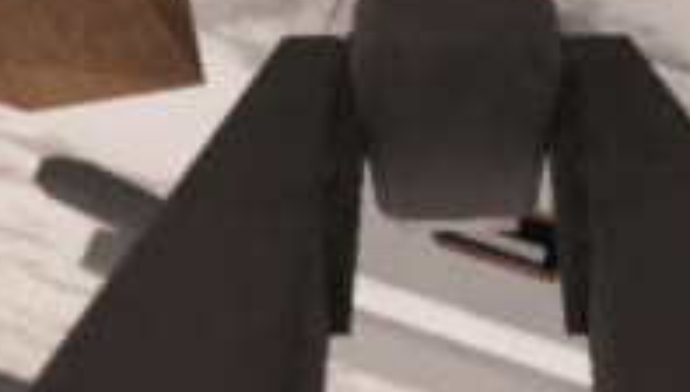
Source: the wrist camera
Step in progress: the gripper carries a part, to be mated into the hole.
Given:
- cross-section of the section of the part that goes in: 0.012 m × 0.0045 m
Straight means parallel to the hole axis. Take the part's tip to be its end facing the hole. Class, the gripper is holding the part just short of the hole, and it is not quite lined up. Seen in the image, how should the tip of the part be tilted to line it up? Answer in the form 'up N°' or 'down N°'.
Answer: up 4°

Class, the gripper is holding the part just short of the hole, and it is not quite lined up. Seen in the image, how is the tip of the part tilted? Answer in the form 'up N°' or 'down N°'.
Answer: down 4°

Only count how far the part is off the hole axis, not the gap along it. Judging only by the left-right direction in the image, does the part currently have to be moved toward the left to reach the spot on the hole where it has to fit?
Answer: No

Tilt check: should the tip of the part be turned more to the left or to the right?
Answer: left

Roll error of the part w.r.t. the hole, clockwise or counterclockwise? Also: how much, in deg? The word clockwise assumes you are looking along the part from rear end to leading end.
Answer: counterclockwise, 17°

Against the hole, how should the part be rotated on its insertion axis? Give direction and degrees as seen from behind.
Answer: Clockwise 17°

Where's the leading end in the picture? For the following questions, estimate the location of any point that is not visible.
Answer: (456, 209)

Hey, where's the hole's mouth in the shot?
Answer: (503, 231)

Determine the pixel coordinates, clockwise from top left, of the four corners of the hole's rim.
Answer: (453, 188), (567, 227), (555, 275), (438, 236)

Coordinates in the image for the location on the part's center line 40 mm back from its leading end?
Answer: (455, 57)

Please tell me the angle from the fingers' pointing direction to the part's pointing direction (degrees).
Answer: 58°

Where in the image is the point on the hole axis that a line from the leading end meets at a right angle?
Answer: (513, 217)

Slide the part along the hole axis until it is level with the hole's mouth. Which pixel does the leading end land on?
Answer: (449, 224)
